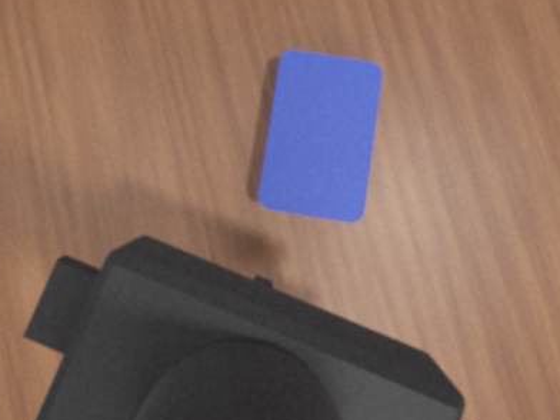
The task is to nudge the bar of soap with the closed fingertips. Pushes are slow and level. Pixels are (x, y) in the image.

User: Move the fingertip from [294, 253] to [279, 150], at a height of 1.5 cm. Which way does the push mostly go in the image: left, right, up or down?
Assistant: up

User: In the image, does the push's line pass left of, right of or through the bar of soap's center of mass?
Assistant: Left of it

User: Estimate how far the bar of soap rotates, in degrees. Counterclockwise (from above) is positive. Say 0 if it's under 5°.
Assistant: -25
